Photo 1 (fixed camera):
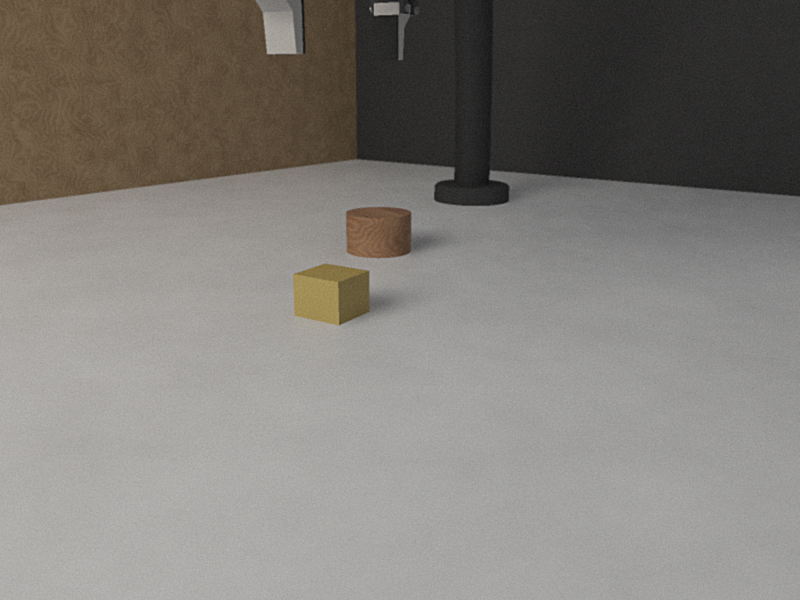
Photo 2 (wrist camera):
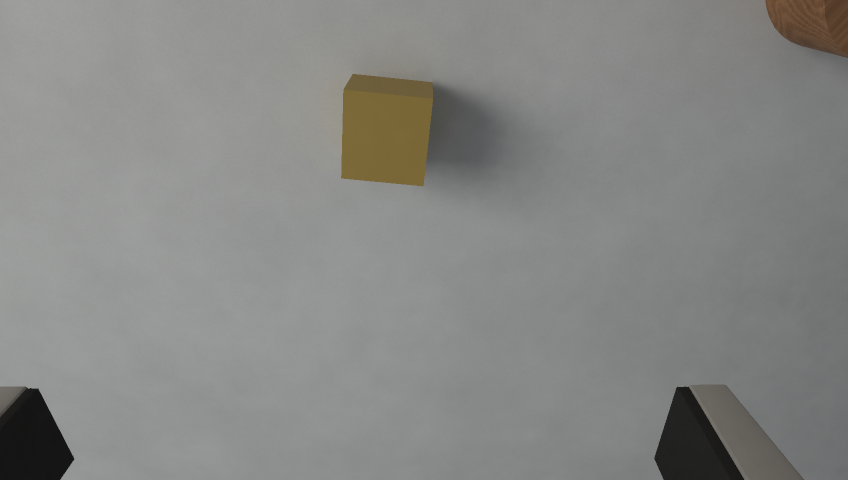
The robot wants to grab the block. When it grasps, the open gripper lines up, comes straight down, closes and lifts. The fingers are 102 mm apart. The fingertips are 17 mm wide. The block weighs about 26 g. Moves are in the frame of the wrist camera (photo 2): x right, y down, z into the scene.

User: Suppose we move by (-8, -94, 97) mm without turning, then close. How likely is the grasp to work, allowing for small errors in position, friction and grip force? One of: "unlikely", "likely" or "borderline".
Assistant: unlikely
